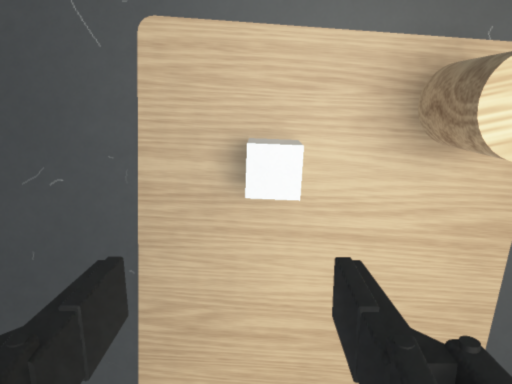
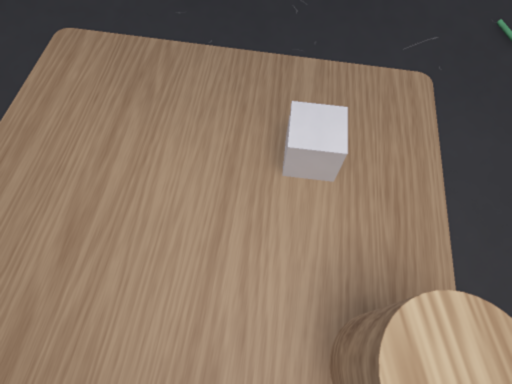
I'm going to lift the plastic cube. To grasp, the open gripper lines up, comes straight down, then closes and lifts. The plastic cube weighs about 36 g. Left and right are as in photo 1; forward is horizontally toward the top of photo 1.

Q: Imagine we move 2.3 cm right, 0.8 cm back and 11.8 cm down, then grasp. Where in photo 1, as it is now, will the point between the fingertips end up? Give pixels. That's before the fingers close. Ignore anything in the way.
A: (276, 215)

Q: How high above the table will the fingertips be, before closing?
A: 1.6 cm

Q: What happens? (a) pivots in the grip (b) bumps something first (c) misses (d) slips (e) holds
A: c
